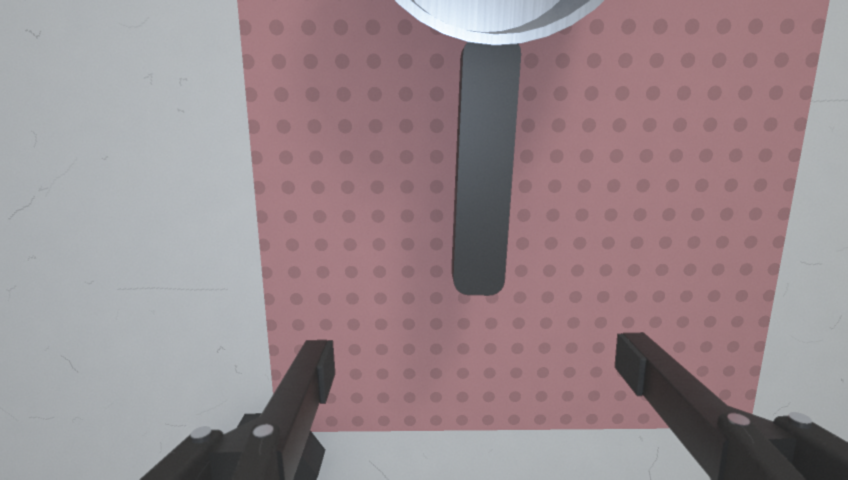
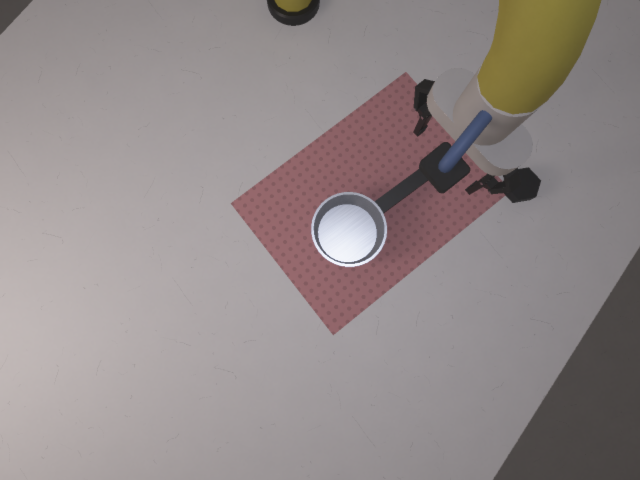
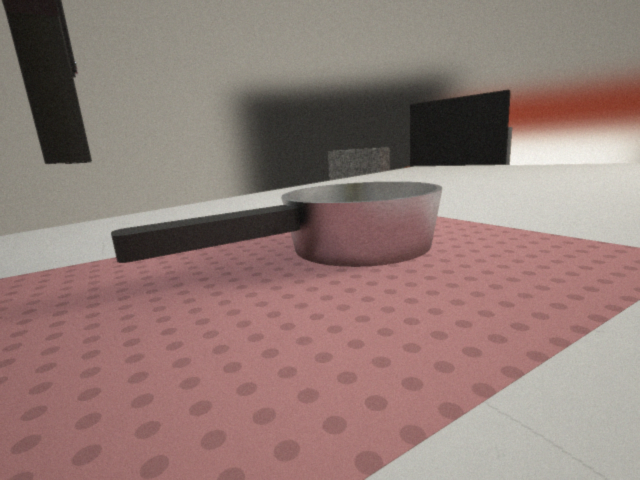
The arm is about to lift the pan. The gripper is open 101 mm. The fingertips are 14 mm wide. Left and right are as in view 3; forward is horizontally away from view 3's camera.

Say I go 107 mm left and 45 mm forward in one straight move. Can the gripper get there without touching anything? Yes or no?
Yes
